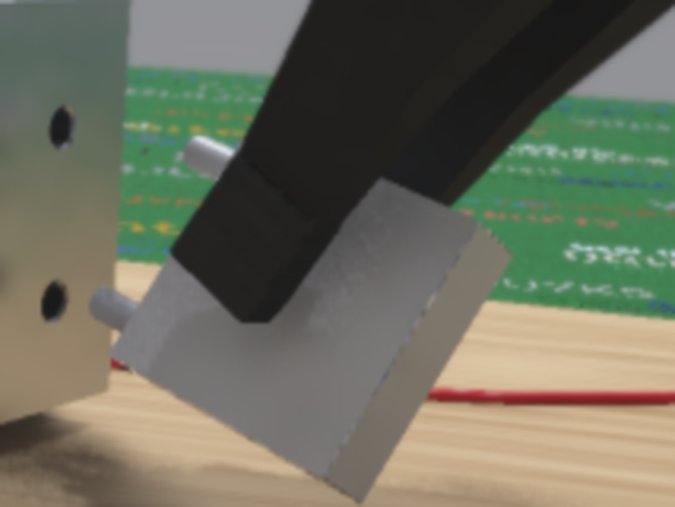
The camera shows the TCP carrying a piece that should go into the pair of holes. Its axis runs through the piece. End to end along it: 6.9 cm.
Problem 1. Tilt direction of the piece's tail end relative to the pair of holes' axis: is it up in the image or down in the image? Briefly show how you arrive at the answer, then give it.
Tip at [147, 226]
50 mm back along its center line: [338, 323]
If it were straight, that would be at [390, 269]
The difference has a component of 60.9 px down in the image
At about 5.94 px/mm, that's 60.9 / 5.94 = 10.3 mm
Its tail end leans asin(10.3 / 50) = 12° that way, so its tip points up in the image
Answer: down
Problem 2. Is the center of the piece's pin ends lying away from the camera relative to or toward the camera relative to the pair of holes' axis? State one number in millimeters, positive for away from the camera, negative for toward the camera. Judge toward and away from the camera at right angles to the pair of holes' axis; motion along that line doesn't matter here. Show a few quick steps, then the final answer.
Tip at [147, 226], pair of holes at [58, 215]
Gap along the axis ≈ 16.2 mm
Pushed straight in, it lands at [75, 213]
Its miss has a component of 16.0 px away from the camera
Scale that way ≈ 3.14 px/mm
Offset = 16.0 / 3.14 = 5.1 mm
Answer: 5.1
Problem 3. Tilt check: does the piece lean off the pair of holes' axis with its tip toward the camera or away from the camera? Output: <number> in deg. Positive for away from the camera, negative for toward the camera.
13
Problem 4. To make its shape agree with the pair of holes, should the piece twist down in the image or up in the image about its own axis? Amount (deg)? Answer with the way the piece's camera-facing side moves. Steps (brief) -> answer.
Across its tip, its midline runs from [91, 316] to [203, 137]
Matched to the pair of holes, that would run from [129, 325] to [166, 124]
So it's rolled about 30° up in the image
Answer: down, 30°
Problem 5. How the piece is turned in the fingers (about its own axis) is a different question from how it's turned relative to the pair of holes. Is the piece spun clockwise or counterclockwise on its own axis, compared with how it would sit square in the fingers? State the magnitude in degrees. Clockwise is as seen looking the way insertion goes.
clockwise, 21°
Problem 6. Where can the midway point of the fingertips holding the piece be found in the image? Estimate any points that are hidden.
[269, 286]
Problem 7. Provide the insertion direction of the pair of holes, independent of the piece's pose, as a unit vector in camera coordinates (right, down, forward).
[-0.84, -0.17, 0.52]
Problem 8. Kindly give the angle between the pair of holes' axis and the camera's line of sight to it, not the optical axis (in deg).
55°
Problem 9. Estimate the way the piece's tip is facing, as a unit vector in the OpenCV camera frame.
[-0.65, -0.35, 0.67]
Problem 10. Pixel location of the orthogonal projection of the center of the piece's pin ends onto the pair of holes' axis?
[131, 228]
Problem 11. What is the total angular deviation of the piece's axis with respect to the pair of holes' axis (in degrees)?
17°
